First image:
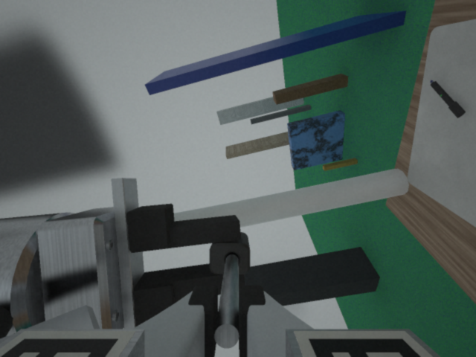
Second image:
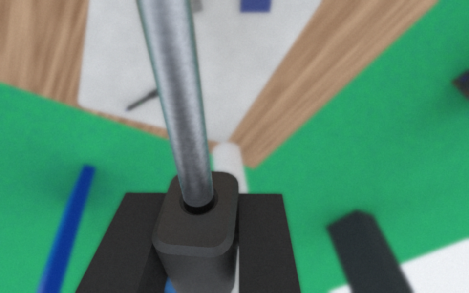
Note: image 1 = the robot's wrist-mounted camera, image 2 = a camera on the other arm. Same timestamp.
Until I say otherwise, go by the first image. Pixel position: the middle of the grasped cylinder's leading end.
[232, 260]
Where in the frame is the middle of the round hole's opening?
[232, 259]
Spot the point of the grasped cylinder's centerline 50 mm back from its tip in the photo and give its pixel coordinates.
[227, 328]
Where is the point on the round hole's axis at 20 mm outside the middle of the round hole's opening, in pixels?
[230, 276]
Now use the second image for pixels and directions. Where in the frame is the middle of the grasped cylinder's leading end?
[198, 194]
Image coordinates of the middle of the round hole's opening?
[198, 198]
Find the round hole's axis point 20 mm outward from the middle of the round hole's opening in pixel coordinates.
[186, 130]
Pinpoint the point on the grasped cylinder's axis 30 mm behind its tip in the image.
[176, 67]
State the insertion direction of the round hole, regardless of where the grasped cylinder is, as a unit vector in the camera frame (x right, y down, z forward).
[0.02, 0.74, 0.67]
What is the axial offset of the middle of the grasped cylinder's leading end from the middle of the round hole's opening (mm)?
2 mm
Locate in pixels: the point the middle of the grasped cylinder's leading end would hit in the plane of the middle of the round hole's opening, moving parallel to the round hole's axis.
[199, 198]
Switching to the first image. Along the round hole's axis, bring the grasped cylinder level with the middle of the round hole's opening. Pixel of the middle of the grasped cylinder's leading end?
[232, 259]
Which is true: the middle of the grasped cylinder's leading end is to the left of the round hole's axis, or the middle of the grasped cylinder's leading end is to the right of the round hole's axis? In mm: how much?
0 mm
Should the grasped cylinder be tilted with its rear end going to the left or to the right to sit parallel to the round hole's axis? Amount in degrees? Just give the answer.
0°
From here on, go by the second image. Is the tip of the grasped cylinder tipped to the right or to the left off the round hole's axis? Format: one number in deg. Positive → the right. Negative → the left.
0
